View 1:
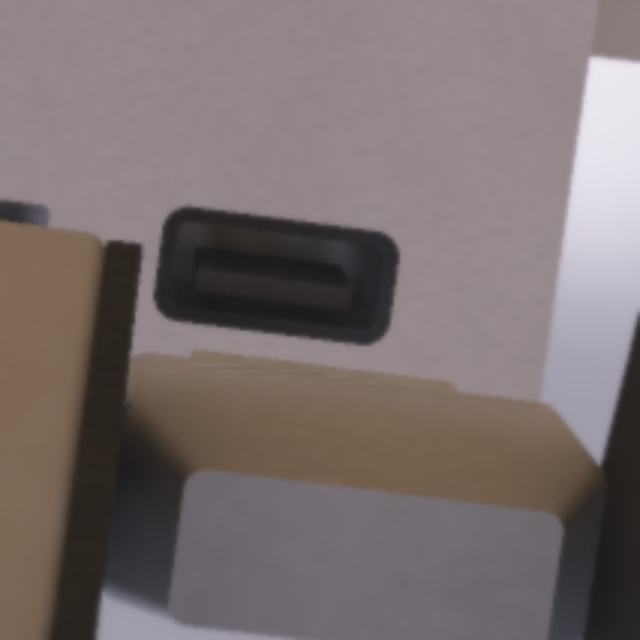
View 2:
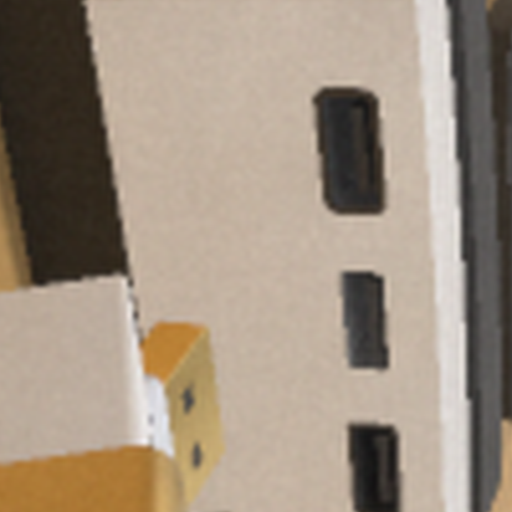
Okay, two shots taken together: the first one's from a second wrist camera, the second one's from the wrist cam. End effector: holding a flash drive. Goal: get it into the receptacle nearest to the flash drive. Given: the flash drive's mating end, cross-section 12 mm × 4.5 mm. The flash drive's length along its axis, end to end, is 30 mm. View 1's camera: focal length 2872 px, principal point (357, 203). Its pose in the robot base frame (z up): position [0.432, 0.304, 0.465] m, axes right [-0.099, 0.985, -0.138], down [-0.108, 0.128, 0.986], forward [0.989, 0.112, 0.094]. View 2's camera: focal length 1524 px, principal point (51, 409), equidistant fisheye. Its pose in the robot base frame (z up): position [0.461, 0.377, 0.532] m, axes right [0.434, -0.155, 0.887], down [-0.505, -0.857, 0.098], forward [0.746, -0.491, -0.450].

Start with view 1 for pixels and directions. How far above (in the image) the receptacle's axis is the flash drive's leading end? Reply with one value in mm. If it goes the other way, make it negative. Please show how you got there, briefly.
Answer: Tip at (317, 413), receptacle at (276, 276)
Gap along the axis ≈ 47.1 mm
Pushed straight in, it lands at (276, 278)
Its miss has a component of 1.8 px toward the bottom of the picture
Scale that way ≈ 16.23 px/mm
Offset = 1.8 / 16.23 = 0.1 mm
Final answer: -0.1
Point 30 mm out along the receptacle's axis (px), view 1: (299, 352)
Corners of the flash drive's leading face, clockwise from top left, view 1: (191, 347), (456, 381), (442, 479), (177, 446)
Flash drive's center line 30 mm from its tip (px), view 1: (365, 565)
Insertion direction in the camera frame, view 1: [-0.07, -0.10, 0.99]
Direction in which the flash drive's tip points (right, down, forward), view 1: [-0.07, -0.10, 0.99]
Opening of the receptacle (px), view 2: (350, 152)
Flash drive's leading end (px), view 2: (192, 386)
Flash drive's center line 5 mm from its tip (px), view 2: (169, 420)
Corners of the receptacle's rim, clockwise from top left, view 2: (321, 95), (369, 97), (379, 208), (332, 205)
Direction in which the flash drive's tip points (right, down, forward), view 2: [0.43, -0.53, 0.73]
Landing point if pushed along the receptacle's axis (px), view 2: (351, 152)
